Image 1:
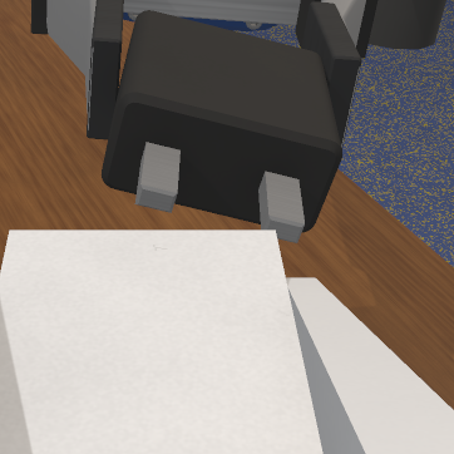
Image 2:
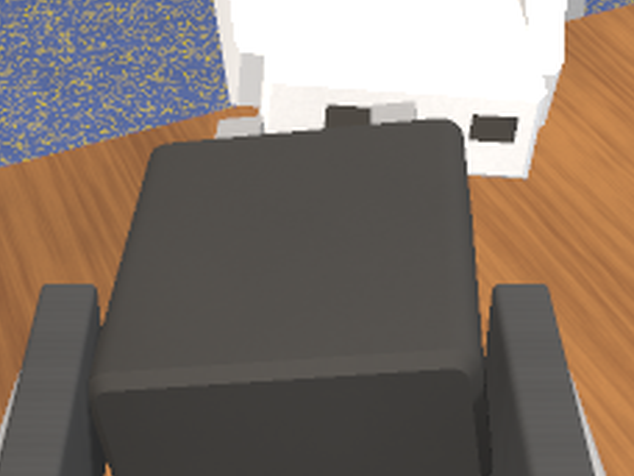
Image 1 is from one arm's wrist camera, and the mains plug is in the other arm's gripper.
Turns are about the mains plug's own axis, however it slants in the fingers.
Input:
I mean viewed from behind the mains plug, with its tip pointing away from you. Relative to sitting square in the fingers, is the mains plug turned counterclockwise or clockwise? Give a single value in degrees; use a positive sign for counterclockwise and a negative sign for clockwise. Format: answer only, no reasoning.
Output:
+9

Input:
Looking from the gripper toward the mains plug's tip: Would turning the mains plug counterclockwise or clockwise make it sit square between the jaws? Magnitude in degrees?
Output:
Clockwise, 9 degrees

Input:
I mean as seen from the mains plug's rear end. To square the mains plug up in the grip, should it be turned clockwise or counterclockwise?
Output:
Clockwise

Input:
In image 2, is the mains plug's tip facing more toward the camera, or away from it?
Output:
Away
